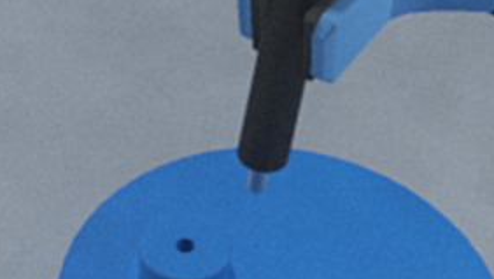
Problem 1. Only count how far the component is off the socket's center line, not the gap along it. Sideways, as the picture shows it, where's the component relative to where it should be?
Too far right

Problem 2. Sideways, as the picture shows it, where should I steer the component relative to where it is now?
Further left

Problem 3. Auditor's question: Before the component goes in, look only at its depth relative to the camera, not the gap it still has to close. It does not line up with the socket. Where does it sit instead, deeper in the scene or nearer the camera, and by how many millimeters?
Deeper in the scene, 16 mm

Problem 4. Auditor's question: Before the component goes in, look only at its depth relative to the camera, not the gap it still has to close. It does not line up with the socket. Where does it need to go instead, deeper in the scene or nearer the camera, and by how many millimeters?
Nearer the camera, 16 mm

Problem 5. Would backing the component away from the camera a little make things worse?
Yes

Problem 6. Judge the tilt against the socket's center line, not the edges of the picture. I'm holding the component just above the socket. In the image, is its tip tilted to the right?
No

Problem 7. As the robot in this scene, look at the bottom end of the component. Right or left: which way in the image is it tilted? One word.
left

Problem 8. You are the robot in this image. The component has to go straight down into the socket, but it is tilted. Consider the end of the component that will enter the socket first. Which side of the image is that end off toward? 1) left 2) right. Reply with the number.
1
